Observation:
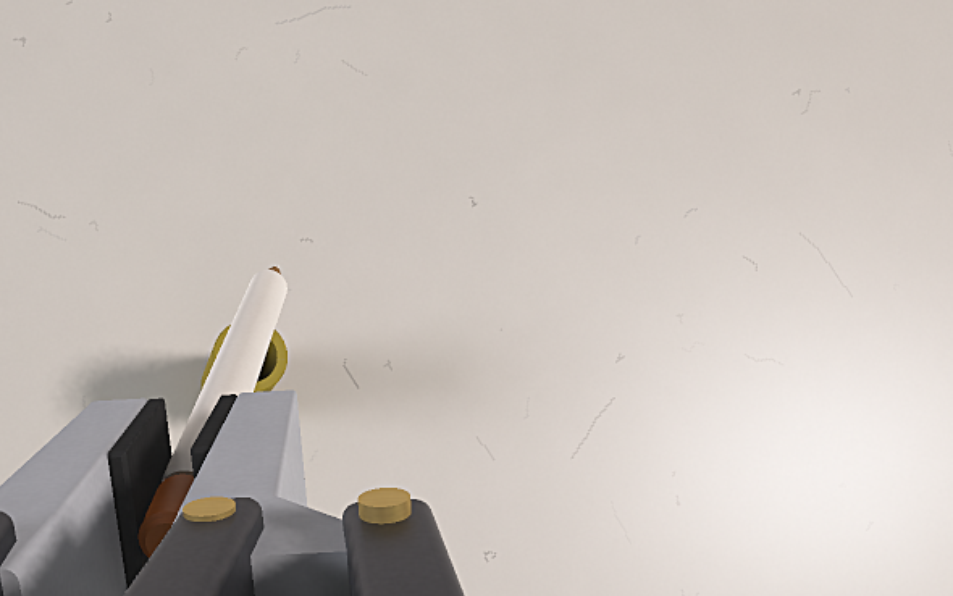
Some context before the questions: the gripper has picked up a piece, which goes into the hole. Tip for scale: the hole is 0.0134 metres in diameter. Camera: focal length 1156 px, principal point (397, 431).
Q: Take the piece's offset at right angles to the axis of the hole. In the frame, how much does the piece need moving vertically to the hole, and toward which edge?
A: 7 mm, toward the bottom edge
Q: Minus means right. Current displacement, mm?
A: 1 mm
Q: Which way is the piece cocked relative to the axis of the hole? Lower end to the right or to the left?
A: right
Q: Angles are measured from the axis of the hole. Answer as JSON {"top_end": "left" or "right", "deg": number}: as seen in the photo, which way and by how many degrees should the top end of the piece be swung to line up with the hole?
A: {"top_end": "right", "deg": 12}
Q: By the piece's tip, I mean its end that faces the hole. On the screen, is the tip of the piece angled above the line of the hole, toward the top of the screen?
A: Yes
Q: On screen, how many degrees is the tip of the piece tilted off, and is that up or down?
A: 31°, up
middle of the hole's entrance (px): (250, 356)
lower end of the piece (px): (276, 266)
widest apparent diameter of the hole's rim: 54 px
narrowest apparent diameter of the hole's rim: 52 px
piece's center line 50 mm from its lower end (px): (243, 350)
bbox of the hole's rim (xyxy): [223, 329, 277, 382]
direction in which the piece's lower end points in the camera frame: [0.01, -0.40, 0.92]
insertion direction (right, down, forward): [-0.23, 0.12, 0.97]
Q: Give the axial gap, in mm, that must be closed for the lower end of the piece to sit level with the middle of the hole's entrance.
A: Can't tell exactly from nearly end-on: roughly 43 to 73 mm. A side view would help.
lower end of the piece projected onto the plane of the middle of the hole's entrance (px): (247, 326)
